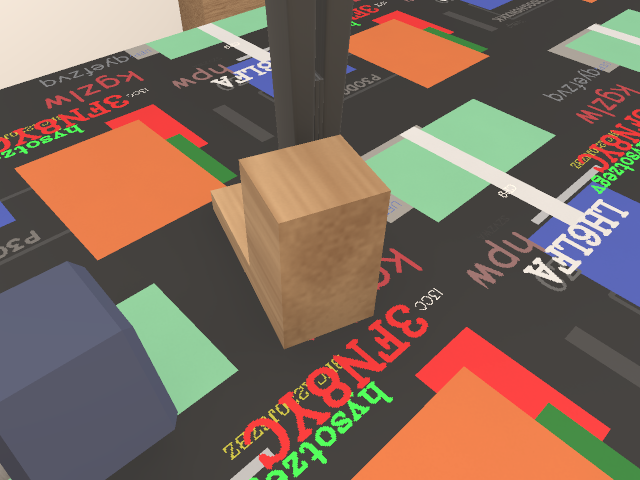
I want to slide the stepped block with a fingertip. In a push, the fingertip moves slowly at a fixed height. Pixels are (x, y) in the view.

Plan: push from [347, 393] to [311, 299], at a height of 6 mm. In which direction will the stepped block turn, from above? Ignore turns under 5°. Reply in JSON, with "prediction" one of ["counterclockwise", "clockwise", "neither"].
{"prediction": "neither"}
